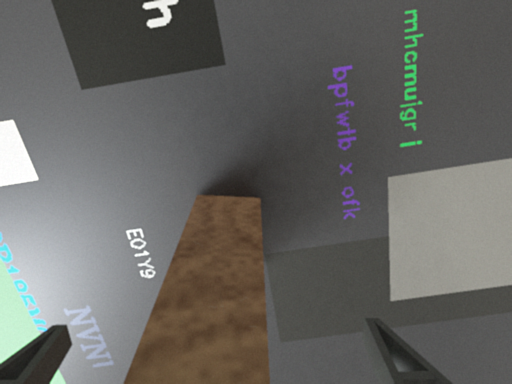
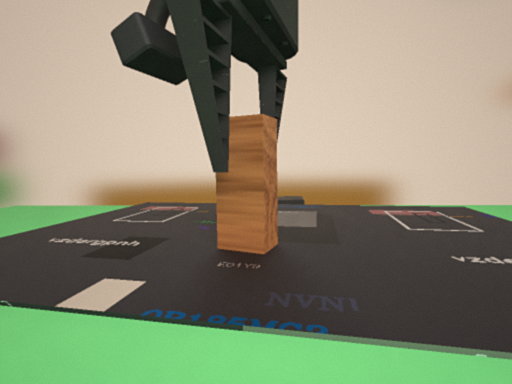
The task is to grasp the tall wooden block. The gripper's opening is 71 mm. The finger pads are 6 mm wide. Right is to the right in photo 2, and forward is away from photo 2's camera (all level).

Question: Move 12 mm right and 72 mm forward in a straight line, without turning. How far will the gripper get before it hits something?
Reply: About 25 mm
